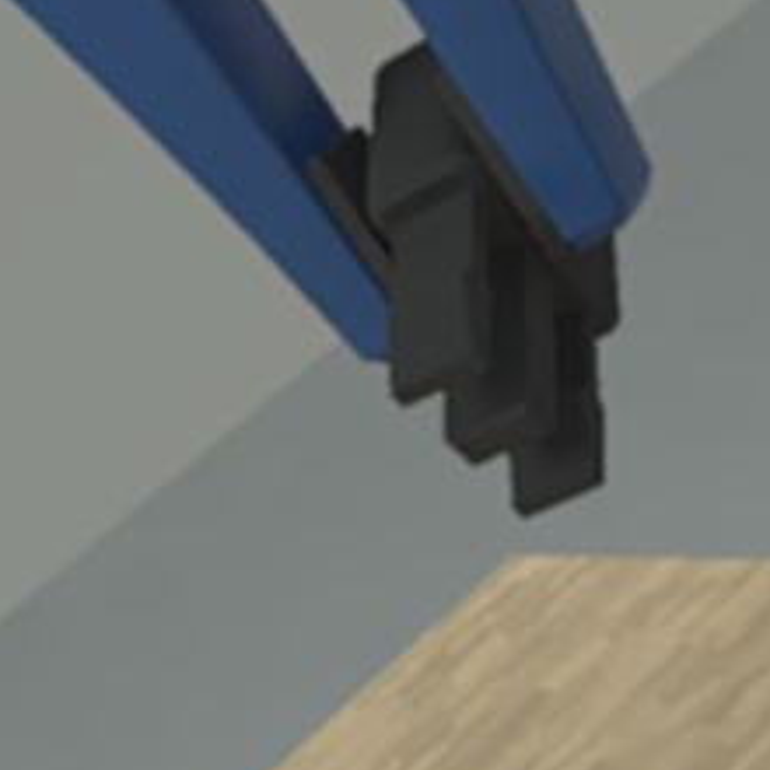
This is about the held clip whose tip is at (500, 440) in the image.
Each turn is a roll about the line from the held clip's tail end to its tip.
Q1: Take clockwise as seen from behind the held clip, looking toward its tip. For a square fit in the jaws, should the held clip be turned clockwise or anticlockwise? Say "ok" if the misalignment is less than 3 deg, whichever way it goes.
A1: Clockwise
